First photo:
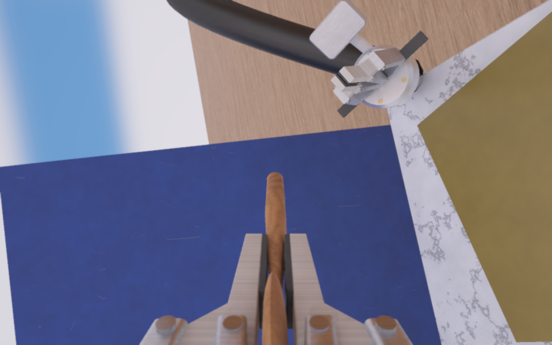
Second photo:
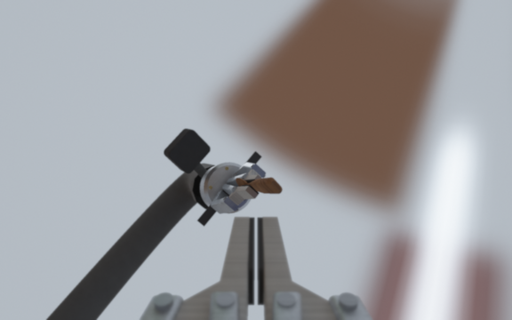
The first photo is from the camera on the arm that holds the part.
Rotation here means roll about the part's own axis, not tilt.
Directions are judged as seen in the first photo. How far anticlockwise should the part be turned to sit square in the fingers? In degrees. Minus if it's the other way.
-5
